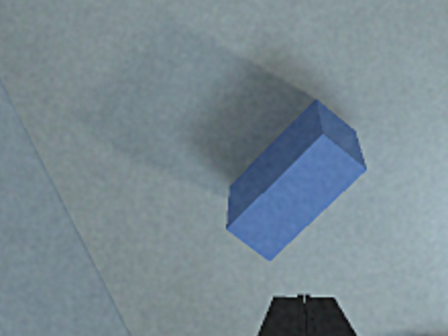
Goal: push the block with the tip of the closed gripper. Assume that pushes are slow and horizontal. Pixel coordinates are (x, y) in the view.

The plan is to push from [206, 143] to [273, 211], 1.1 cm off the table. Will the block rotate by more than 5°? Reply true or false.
true
